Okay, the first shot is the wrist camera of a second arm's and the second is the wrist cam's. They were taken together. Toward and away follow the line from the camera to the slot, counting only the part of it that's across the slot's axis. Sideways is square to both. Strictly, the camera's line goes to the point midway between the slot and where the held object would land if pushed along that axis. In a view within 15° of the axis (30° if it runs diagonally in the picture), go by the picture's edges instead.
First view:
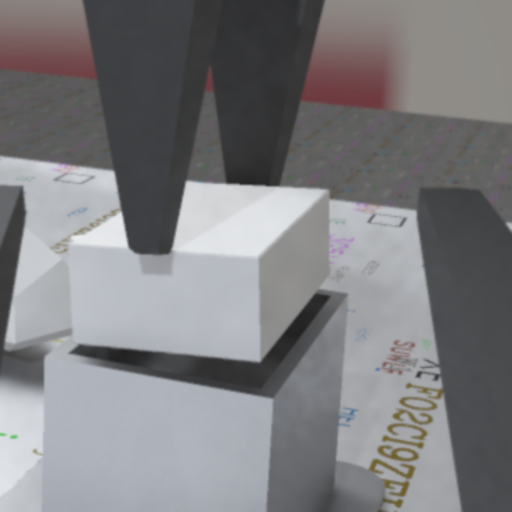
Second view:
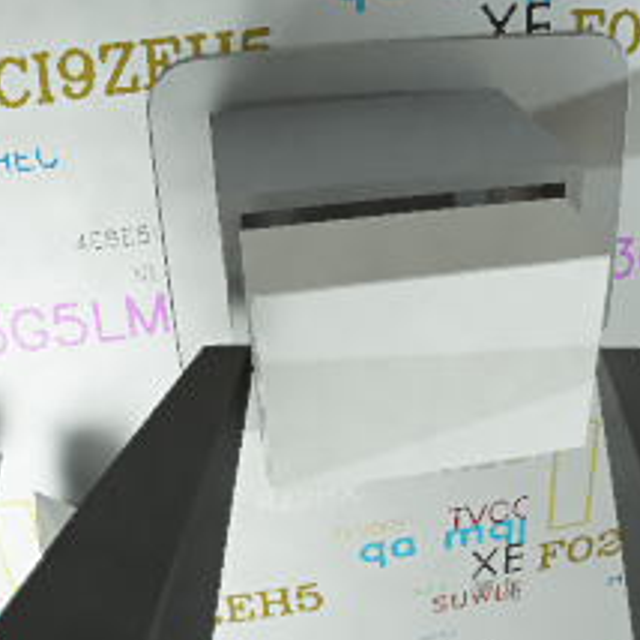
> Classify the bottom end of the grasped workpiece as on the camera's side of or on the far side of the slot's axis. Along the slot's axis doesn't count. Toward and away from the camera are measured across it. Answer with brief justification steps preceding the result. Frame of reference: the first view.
The first view: leading end at (211, 307), slot at (210, 322)
The second view: leading end at (406, 311), slot at (409, 301)
Let g be the gap along the axis, d the offset away from the first view's camera, and s the offset to the right in the first view
s ≈ 0.1 mm
In the first view it looks 3.1 mm out along the axis: 0.93 g + 0.36 d = 3.1
In the second view it looks -1.2 mm across the axis (right is positive): -1.0 d + 0.07 s = -1.2
Solving: g = 2.9 mm, d = 1.2 mm
Answer: far side
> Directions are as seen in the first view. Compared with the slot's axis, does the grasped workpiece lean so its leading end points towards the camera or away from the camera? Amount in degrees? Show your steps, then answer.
Leading end at (211, 307)
20 mm back along its center line: (209, 218)
If it were straight, that would be at (215, 219)
The difference has a component of 0.6 px away from the camera
At about 1.29 px/mm, that's 0.6 / 1.29 = 0.5 mm
Its rear end leans asin(0.5 / 20) = 1° that way, so its leading end points towards the camera
Answer: towards, 1°
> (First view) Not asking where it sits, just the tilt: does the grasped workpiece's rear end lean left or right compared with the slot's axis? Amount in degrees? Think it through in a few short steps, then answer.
Leading end at (211, 307)
20 mm back along its center line: (209, 218)
If it were straight, that would be at (215, 219)
The difference has a component of 6.9 px left
At about 4.66 px/mm, that's 6.9 / 4.66 = 1.5 mm
Its rear end leans asin(1.5 / 20) = 4° that way, so its leading end points right
Answer: left, 4°
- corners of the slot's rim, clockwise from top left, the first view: (67, 353), (170, 270), (331, 295), (261, 388)
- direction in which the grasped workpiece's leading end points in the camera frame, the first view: [0.02, 0.98, 0.19]
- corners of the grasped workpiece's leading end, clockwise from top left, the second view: (238, 230), (564, 196), (547, 378), (258, 419)
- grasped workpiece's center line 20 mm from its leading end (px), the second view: (434, 377)
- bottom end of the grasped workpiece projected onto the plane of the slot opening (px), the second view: (403, 303)
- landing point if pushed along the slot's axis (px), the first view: (210, 320)
